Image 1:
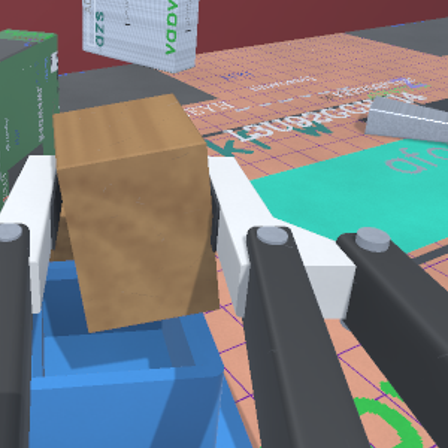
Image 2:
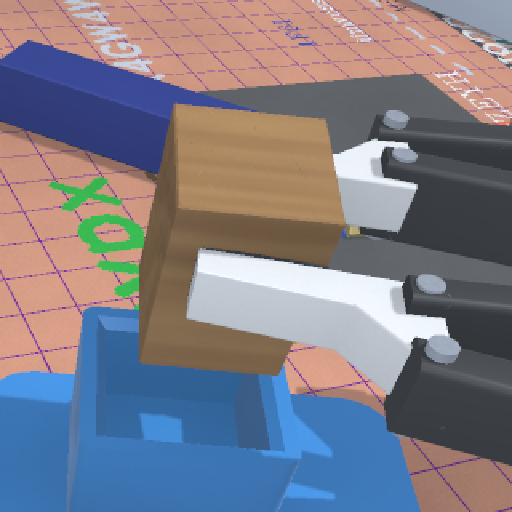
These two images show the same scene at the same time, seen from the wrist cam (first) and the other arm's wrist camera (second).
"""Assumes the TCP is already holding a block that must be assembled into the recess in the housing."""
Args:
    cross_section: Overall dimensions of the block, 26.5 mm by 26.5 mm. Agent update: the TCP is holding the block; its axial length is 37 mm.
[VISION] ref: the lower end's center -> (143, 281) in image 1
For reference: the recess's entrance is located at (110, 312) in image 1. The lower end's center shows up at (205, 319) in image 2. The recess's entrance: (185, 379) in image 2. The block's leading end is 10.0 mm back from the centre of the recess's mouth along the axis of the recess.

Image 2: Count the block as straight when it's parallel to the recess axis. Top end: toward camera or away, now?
toward

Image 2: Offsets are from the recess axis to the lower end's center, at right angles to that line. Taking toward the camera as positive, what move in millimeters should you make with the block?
7 mm

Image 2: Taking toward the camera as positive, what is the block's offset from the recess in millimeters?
-7 mm

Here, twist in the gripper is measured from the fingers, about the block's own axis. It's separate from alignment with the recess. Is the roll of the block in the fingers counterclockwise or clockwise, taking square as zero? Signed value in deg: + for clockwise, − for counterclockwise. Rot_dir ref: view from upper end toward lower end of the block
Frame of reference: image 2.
-7

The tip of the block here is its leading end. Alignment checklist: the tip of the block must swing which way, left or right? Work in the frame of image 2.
right

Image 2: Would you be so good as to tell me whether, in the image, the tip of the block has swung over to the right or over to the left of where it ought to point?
It has swung 2° over to the left.
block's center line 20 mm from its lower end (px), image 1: (132, 203)
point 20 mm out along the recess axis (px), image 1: (111, 237)
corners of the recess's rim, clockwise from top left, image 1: (40, 274), (164, 267), (196, 358), (41, 369)
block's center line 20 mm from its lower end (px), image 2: (230, 241)
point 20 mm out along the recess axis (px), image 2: (206, 298)
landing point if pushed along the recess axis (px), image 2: (195, 358)
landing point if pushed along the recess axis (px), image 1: (142, 317)

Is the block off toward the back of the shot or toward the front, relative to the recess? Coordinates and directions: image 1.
Toward the front

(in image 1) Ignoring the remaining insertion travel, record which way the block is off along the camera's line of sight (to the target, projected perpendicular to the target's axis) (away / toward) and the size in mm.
Toward, 1 mm
